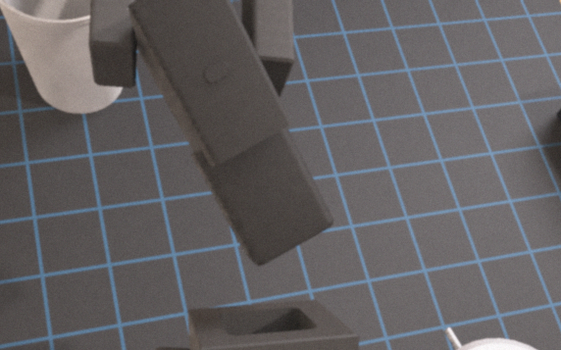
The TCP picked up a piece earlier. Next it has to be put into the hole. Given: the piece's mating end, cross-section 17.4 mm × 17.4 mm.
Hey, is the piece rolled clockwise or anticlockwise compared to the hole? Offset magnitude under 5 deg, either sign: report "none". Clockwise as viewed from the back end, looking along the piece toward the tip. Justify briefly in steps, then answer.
Across its tip, its midline runs from [253, 260] to [325, 220]
Matched to the hole, that would run from [253, 261] to [324, 220]
So it's rolled about 2° clockwise
=> none
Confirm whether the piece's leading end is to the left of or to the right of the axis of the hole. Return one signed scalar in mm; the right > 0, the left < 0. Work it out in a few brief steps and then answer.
Tip at [289, 240], hole at [265, 320]
Gap along the axis ≈ 15.8 mm
Pushed straight in, it lands at [291, 316]
Its miss has a component of 25.2 px to the right
Scale that way ≈ 4.92 px/mm
Offset = 25.2 / 4.92 = 5.1 mm
=> 5.1
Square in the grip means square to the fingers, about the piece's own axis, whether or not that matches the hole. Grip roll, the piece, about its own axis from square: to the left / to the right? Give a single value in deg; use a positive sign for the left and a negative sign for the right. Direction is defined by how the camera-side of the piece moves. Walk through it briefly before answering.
Across its tip, its midline runs from [253, 260] to [325, 220]
Square in the fingers, that would run from [253, 260] to [324, 220]
So it's rolled about 0°
=> 0
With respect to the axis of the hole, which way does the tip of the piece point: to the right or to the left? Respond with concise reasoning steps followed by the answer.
Tip at [289, 240]
30 mm back along its center line: [215, 102]
If it were straight, that would be at [285, 83]
The difference has a component of 69.9 px to the left
At about 5.3 px/mm, that's 69.9 / 5.3 = 13.2 mm
Its back end leans asin(13.2 / 30) = 26° that way, so its tip points to the right
=> Right
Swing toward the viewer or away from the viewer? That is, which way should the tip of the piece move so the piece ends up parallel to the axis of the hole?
Toward
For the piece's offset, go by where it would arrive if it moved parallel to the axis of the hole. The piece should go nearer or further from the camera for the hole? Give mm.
Nearer, 2.3 mm.
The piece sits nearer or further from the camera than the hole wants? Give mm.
Further, 2.3 mm.
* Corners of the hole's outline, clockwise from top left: [217, 313], [298, 306], [320, 328], [228, 336]
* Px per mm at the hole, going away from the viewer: 1.3
